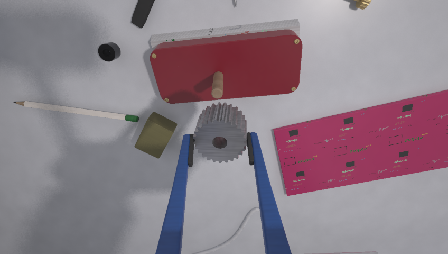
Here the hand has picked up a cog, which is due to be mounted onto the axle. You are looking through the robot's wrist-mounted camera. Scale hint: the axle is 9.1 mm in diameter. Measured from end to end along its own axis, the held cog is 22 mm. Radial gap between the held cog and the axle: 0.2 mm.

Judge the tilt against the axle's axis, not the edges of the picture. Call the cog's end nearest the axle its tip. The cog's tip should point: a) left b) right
a
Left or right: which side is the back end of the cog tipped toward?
Left
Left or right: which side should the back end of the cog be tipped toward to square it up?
Right
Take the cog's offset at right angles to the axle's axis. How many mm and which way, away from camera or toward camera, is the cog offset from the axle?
6.7 mm away from the camera.
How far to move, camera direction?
6.7 mm toward the camera.
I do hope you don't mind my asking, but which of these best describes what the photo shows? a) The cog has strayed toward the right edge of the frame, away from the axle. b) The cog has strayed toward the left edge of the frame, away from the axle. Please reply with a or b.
a
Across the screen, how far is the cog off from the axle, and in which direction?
5.5 mm to the right
